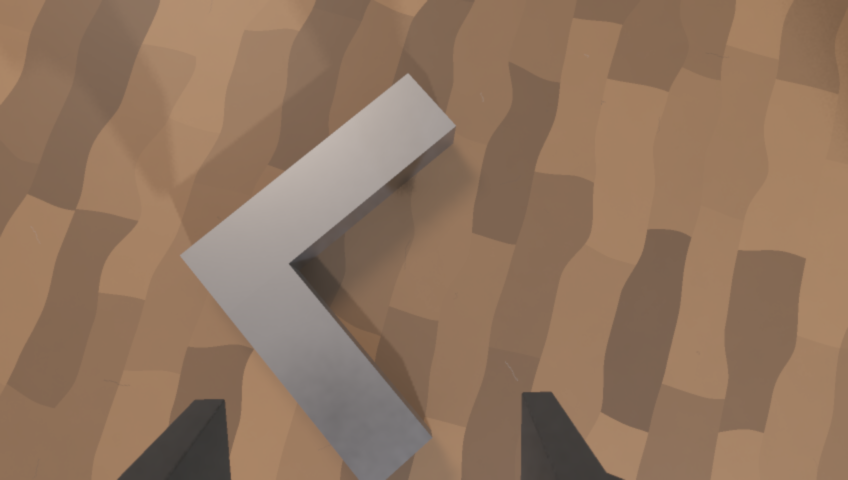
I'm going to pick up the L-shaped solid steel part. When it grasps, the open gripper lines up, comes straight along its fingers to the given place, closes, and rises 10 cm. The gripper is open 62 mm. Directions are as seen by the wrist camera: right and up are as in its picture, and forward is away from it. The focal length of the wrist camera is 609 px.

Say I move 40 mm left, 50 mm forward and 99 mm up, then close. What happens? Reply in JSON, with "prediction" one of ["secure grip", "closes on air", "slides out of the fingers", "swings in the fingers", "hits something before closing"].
{"prediction": "closes on air"}
